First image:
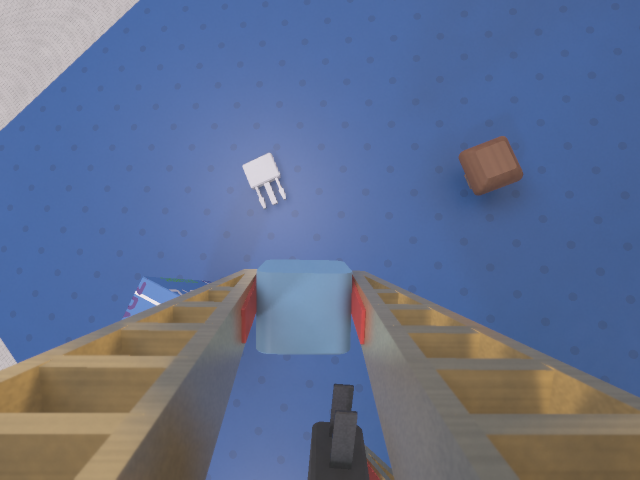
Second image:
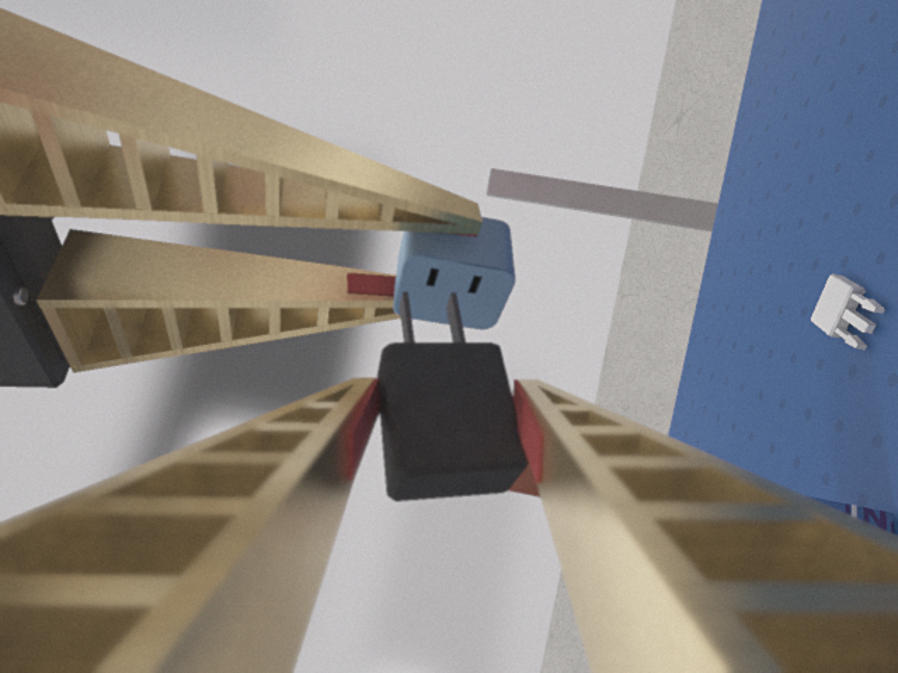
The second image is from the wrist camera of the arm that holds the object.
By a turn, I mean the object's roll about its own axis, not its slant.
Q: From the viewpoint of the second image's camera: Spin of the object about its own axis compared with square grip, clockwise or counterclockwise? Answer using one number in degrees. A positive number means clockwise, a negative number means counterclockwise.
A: 11.2
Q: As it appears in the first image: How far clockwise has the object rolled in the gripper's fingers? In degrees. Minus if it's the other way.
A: -11.2
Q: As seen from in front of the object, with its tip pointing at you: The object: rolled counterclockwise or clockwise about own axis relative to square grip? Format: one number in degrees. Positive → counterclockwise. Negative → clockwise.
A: 11.2
